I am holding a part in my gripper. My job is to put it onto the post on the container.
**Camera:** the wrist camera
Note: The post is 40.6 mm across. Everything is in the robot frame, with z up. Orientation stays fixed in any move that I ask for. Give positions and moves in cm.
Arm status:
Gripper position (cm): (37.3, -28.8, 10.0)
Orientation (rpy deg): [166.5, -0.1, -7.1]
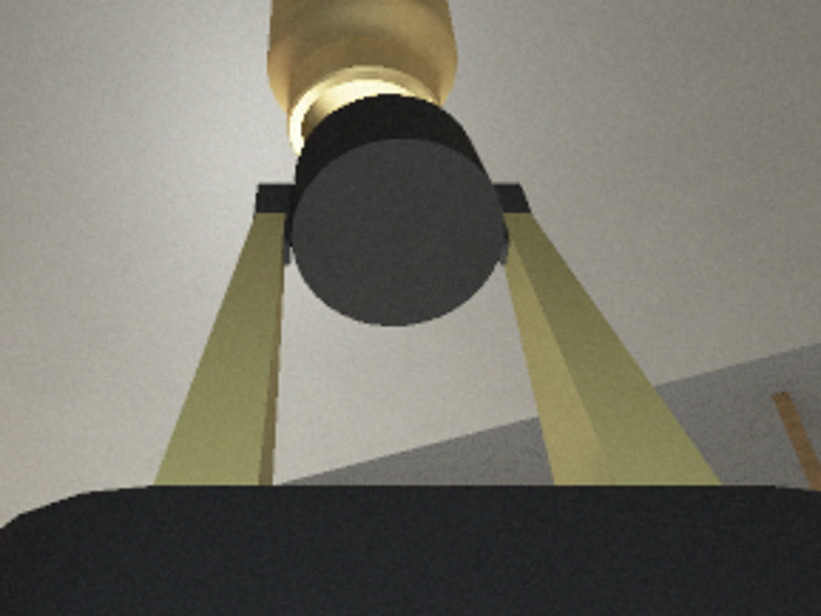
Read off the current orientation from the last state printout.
[166.5, -0.1, -7.1]
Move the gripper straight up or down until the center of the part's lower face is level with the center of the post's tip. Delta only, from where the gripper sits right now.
(0.0, 0.0, -1.6)
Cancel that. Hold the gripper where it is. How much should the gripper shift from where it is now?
(0.0, 0.0, 0.0)
